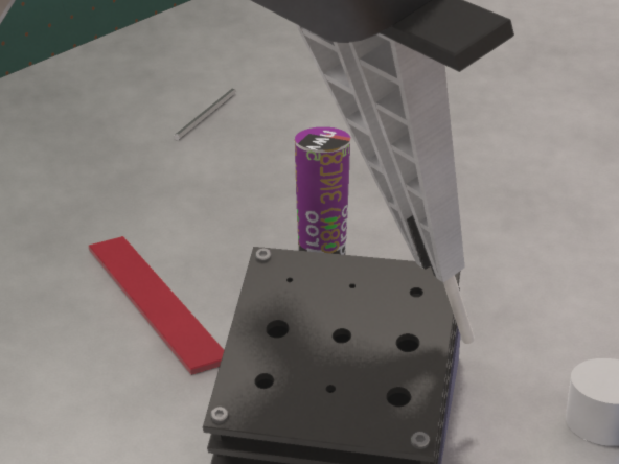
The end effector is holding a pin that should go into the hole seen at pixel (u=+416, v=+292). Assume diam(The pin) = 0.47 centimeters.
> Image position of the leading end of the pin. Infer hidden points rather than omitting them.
(468, 339)
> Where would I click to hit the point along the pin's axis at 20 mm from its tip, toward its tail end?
(456, 302)
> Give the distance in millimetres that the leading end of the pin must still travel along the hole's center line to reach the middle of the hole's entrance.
1.7 mm
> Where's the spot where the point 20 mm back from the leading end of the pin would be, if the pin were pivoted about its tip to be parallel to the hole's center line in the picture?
(470, 305)
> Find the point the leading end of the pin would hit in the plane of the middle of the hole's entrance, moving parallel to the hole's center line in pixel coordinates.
(468, 342)
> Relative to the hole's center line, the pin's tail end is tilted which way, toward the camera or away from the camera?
away
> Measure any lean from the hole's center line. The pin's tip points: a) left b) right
b
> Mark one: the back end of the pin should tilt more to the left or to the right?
right
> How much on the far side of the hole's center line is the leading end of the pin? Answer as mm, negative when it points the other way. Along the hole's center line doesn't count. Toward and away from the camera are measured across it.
-24.0
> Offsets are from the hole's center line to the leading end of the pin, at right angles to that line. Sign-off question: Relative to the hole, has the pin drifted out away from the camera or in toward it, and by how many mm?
In toward the camera, 24.0 mm
